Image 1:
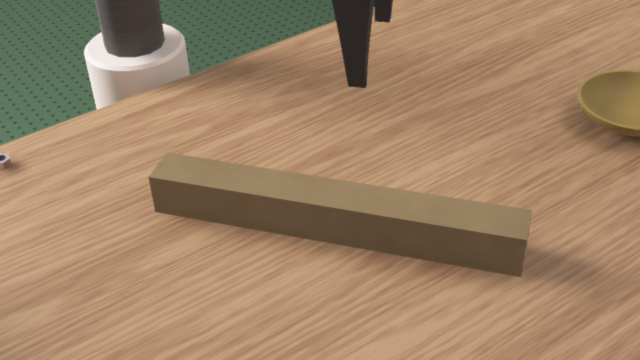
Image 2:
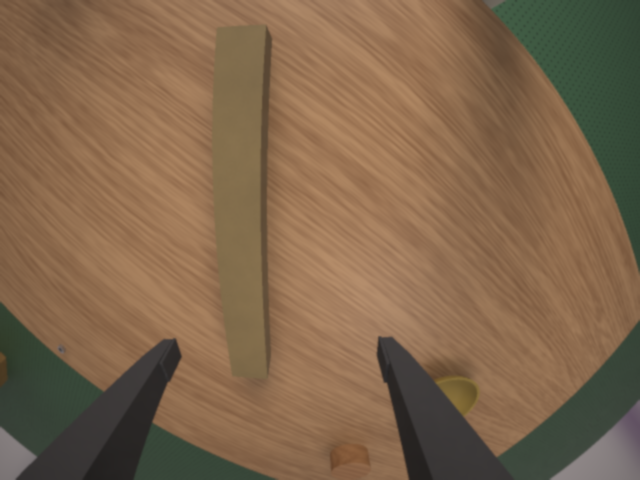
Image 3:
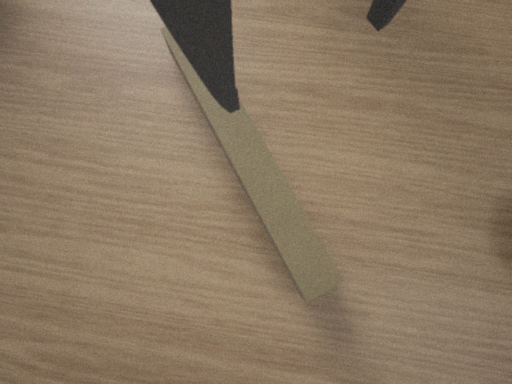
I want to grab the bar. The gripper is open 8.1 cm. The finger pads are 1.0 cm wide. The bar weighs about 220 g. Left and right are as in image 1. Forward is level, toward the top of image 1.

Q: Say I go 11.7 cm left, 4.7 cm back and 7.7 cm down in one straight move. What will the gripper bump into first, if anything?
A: Nothing
